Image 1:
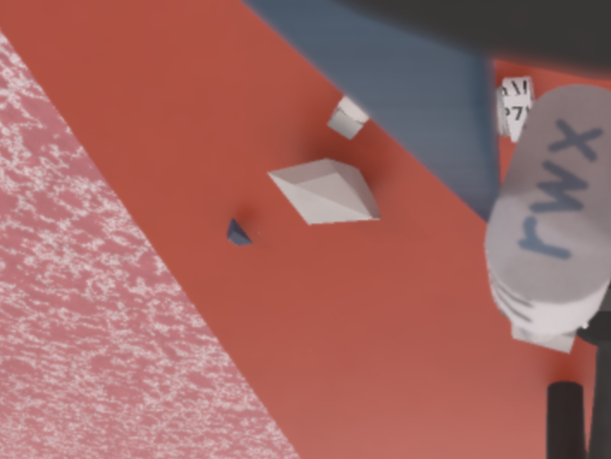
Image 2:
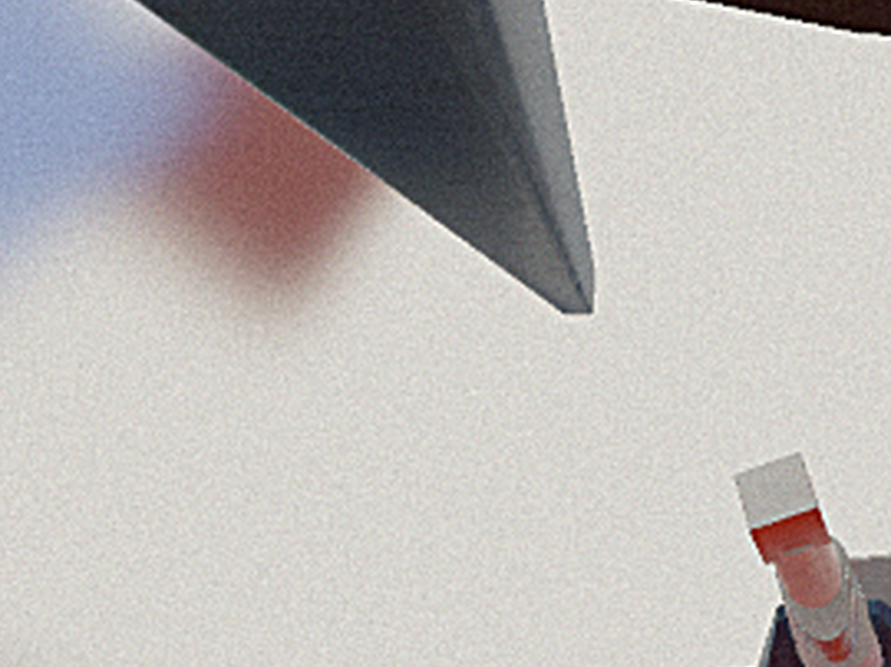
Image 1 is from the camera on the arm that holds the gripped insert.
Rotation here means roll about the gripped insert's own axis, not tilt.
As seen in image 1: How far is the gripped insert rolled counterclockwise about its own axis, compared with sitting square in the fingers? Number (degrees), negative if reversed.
-16

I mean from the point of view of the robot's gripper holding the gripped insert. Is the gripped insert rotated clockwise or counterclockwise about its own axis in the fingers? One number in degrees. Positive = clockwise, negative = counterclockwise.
16
